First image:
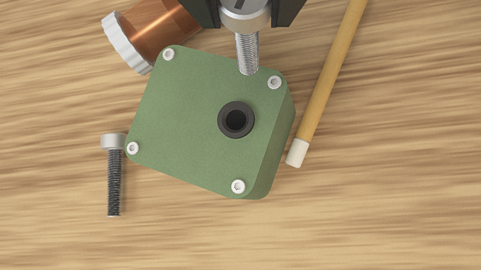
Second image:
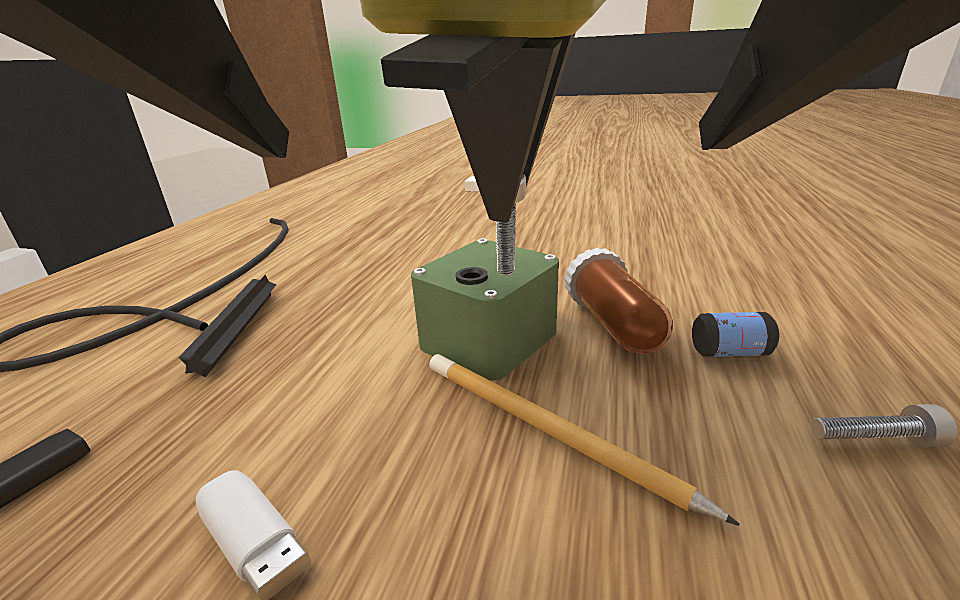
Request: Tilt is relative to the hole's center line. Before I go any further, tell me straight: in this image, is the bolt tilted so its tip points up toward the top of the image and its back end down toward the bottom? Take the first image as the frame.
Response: No
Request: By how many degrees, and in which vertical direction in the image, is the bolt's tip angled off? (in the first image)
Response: 4° down
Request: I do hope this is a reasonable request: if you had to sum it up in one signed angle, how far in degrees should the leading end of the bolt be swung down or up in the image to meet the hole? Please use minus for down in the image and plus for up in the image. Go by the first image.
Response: +4°
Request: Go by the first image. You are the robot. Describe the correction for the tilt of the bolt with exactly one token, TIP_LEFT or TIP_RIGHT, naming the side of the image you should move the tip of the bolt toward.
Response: TIP_RIGHT
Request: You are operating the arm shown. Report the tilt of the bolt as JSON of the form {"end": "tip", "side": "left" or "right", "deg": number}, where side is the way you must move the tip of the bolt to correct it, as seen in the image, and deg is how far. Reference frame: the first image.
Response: {"end": "tip", "side": "right", "deg": 11}
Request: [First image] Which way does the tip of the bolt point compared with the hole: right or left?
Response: Left
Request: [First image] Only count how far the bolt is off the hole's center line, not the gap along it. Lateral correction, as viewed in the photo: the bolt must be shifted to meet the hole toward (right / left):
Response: Left
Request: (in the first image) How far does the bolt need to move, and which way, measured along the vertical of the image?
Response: 18.9 mm toward the bottom
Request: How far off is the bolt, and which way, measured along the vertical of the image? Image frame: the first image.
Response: 18.9 mm toward the top
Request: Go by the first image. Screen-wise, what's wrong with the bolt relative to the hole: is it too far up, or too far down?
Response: It's too far up on the screen.
